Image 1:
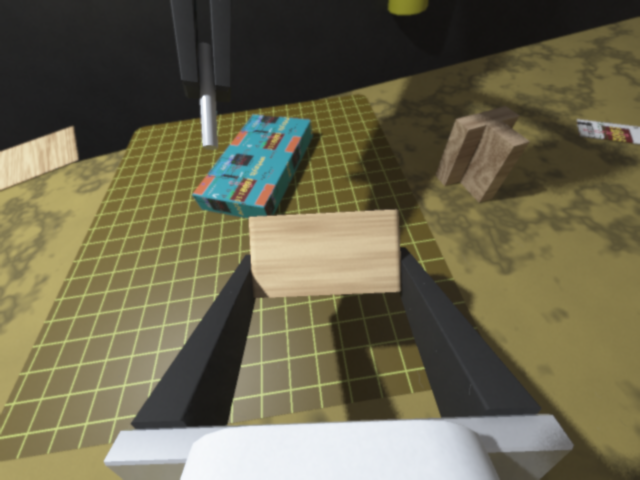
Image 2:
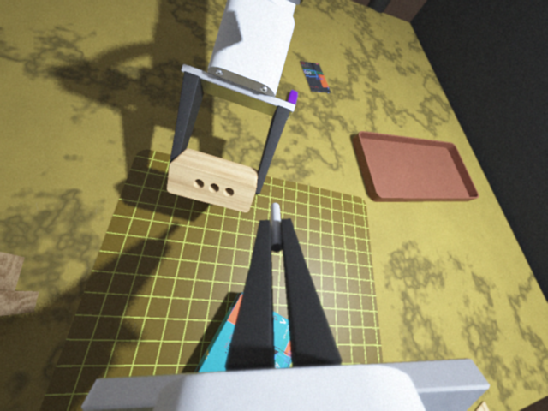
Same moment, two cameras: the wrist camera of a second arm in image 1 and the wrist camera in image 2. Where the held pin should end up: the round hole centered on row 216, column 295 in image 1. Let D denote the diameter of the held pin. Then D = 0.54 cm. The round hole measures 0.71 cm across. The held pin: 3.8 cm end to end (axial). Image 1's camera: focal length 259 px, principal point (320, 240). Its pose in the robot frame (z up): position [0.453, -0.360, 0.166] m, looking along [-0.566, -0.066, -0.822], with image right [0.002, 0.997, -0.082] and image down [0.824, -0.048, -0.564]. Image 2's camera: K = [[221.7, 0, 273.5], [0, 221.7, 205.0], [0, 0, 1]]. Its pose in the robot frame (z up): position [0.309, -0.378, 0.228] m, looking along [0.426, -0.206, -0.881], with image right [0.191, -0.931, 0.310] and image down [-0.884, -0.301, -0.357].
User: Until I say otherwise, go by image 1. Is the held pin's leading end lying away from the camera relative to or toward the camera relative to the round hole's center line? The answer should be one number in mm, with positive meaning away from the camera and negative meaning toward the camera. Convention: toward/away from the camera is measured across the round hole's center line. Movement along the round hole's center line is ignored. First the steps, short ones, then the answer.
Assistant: Image 1: leading end at (210, 147), round hole at (295, 216)
Image 2: leading end at (274, 206), round hole at (228, 192)
Let g be the gap along the axis, d the offset away from image 1's camera, and s the offset to the right in image 1
s ≈ -32.3 mm
In image 1 it looks 28.0 mm out along the axis: 1.0 g - 0.07 d - 0.01 s = 28.0
In image 2 it looks -0.1 mm out along the axis: 0.48 g + 0.84 d + 0.26 s = -0.1
Solving: g = 27.3 mm, d = -5.7 mm
Answer: -5.7
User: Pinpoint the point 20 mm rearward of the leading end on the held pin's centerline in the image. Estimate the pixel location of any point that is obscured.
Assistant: (207, 95)
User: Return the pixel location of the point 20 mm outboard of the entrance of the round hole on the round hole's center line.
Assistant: (292, 171)
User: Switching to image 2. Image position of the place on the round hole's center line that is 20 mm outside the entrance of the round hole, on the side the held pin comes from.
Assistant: (224, 206)
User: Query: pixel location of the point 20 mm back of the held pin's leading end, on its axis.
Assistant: (275, 225)
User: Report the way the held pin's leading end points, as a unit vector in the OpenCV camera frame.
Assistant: [-0.02, -0.51, 0.86]
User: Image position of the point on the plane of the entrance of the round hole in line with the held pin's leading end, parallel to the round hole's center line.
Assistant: (273, 187)
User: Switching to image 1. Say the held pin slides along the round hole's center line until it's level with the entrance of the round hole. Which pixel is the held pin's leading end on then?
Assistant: (214, 218)
